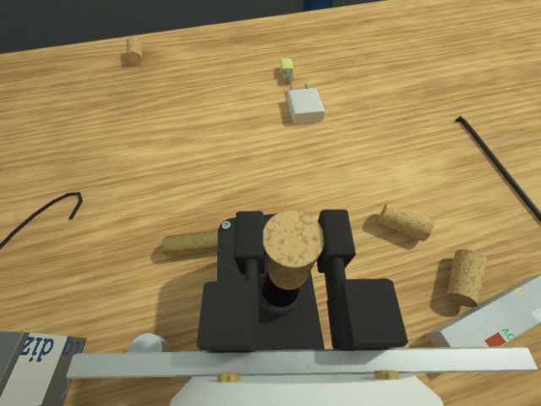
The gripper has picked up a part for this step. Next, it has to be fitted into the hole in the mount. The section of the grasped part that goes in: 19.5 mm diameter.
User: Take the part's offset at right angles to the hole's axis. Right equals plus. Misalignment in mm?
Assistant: 3.5 mm
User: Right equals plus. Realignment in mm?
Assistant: -3.5 mm
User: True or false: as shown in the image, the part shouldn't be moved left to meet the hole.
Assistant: False
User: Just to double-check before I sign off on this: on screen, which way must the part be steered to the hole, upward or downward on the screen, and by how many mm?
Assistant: Downward, 3.7 mm
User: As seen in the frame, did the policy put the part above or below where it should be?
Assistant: Above
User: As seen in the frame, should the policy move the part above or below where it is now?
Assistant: Below
